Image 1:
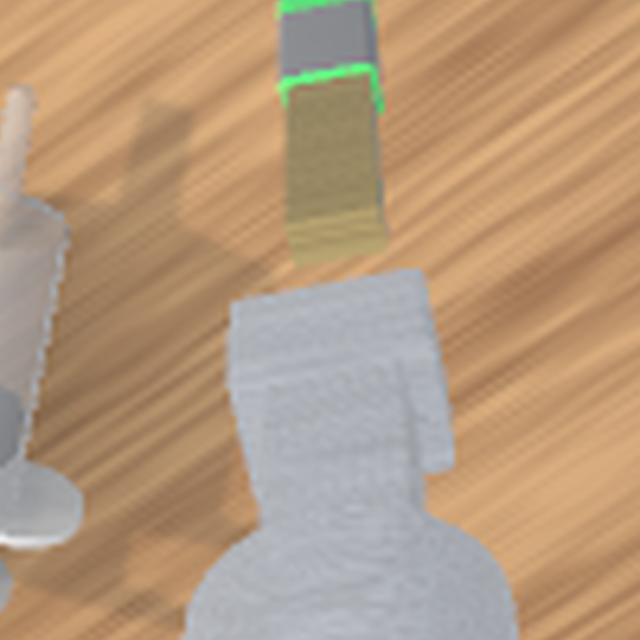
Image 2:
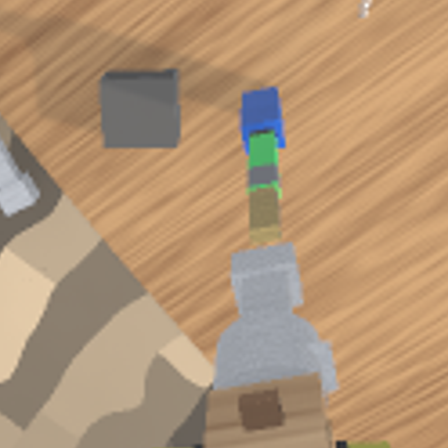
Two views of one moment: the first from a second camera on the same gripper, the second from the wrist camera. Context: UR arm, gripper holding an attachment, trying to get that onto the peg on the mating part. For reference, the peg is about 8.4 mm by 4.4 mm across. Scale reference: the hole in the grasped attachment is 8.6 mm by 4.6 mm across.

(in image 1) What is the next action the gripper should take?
It's lined up and straight, so slide it straight on.
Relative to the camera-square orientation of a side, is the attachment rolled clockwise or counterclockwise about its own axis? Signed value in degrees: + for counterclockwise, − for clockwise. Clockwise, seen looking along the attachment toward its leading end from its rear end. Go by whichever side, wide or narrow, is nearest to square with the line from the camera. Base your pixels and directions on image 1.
9
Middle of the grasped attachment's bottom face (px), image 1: [339, 347]
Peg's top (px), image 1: [336, 237]
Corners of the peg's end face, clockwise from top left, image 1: [284, 223], [378, 205], [388, 250], [294, 268]
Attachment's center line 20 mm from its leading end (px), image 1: [343, 470]
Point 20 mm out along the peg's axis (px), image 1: [340, 339]
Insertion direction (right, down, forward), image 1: [-0.02, -0.34, 0.94]
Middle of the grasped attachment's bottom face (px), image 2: [266, 268]
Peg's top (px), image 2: [265, 235]
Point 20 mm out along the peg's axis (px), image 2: [265, 265]
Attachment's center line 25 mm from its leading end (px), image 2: [267, 314]
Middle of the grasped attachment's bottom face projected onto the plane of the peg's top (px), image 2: [265, 235]
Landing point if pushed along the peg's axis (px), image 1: [335, 237]
